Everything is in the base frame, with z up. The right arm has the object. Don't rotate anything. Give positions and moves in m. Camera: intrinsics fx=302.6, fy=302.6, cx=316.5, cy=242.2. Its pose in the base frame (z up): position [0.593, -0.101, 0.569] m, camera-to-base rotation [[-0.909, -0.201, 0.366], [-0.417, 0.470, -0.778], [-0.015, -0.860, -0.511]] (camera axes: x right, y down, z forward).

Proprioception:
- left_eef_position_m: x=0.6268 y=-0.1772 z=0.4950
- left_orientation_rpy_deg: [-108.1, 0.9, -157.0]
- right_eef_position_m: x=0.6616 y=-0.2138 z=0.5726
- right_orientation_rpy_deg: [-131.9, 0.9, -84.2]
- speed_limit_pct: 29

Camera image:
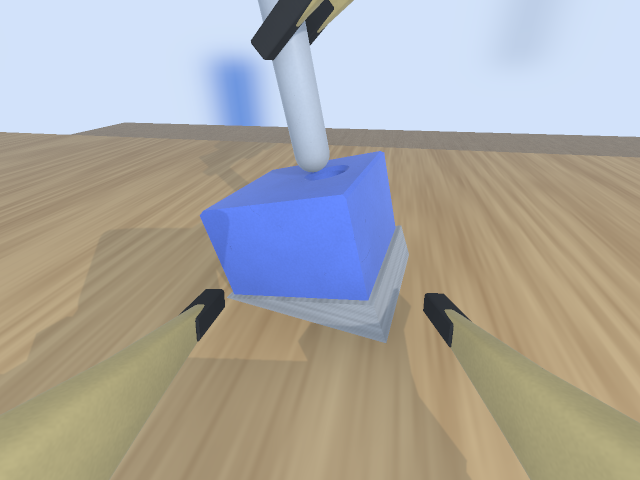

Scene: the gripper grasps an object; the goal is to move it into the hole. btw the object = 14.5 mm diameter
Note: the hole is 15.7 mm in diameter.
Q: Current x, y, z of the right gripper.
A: x=0.6616 y=-0.2138 z=0.5726

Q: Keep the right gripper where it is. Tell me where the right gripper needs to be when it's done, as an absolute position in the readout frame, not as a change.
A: x=0.6616 y=-0.2138 z=0.5726

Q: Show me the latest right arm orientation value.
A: [-131.9, 0.9, -84.2]
